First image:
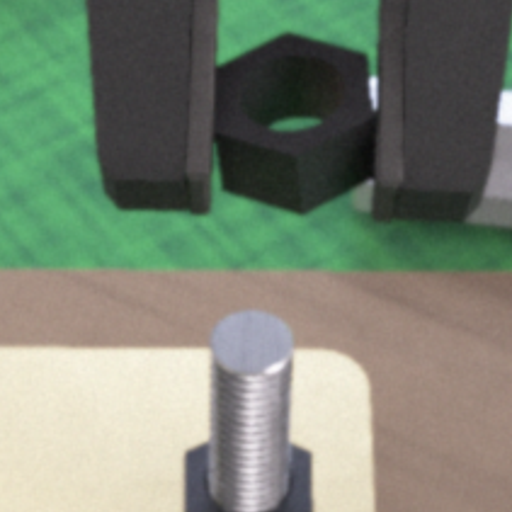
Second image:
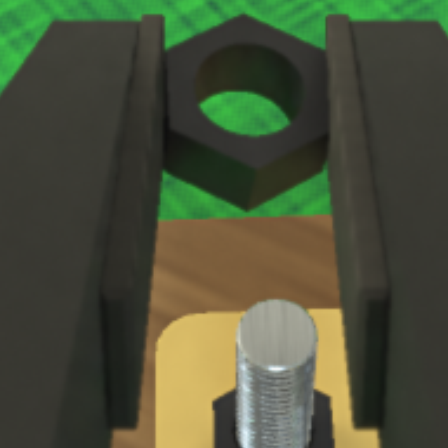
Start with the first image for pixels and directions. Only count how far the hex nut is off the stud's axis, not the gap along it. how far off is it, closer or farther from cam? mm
closer, 3.2 mm
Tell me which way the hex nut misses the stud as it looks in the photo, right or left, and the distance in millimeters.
Right, 3.4 millimeters
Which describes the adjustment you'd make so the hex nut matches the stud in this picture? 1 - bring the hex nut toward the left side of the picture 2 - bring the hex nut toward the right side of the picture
1
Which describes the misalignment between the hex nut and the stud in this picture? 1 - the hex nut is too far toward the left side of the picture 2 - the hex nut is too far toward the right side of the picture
2
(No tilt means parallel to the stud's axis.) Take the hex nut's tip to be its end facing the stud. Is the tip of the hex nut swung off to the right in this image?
Yes.
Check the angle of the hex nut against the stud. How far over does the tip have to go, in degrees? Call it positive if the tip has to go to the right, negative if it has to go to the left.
-6°
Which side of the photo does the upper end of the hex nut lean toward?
The left.
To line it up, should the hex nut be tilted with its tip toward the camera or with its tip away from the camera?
Tilt it 3° with its tip away from the camera.
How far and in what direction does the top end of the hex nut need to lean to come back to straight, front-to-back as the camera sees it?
3° toward the camera
